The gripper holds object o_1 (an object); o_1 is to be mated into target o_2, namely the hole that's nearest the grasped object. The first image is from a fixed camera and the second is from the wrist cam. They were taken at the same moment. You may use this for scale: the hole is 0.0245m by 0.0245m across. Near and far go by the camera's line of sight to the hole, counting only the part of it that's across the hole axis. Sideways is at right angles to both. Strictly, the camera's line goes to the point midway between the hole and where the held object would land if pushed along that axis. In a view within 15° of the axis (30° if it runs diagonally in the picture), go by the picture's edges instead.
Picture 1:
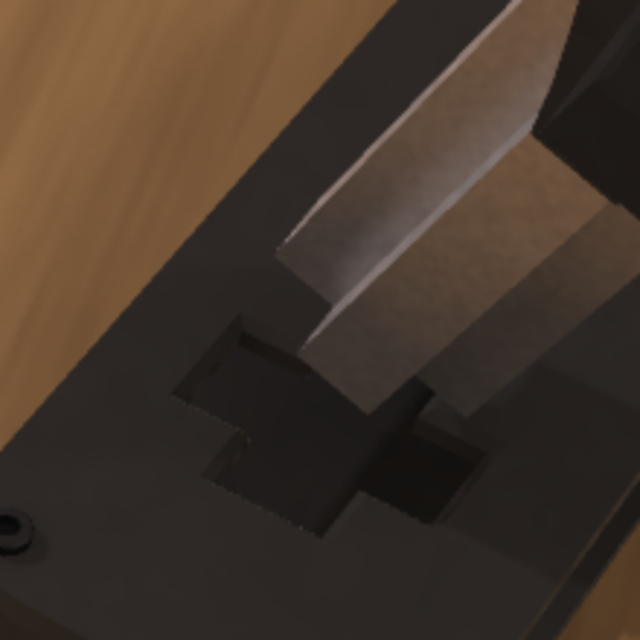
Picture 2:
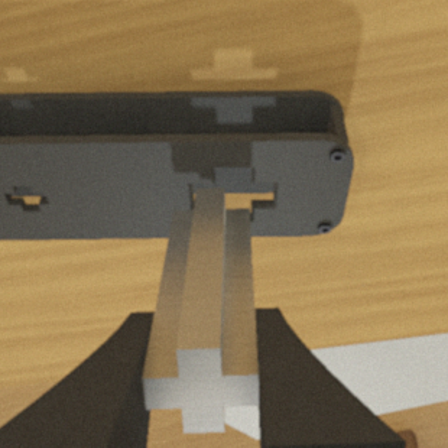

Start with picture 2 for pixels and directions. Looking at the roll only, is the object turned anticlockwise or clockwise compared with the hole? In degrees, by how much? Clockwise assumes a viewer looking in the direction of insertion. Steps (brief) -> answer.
Across its leading end, its midline runs from [174, 222] to [249, 219]
Matched to the hole, that would run from [174, 221] to [249, 220]
So it's rolled about 1° anticlockwise
Answer: 1 degree anticlockwise
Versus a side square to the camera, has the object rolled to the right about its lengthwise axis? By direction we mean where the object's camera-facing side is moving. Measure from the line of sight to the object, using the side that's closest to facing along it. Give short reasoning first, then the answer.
Across its leading end, its midline runs from [174, 222] to [249, 219]
Square to the camera, that would run from [174, 219] to [249, 223]
So it's rolled about 6° to the left
Answer: No
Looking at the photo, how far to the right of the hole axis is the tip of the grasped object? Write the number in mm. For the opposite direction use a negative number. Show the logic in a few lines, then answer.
Leading end at [212, 221], hole at [233, 196]
Gap along the axis ≈ 8.6 mm
Pushed straight in, it lands at [213, 197]
Its miss has a component of 20.4 px to the left
Scale that way ≈ 3.32 px/mm
Offset = 20.4 / 3.32 = 6.1 mm
Answer: -6.1
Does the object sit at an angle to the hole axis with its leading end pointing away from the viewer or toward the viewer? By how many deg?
21 degrees away
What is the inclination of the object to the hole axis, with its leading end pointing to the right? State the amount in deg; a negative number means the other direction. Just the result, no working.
1
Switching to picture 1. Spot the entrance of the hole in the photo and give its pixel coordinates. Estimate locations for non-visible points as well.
[336, 418]
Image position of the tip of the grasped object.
[391, 309]
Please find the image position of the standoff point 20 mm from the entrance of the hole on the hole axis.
[390, 256]
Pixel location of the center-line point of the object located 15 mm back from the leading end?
[488, 218]
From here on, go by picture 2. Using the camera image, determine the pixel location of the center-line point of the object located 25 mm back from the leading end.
[208, 279]
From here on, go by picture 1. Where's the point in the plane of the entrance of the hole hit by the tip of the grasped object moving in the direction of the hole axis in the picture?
[368, 376]
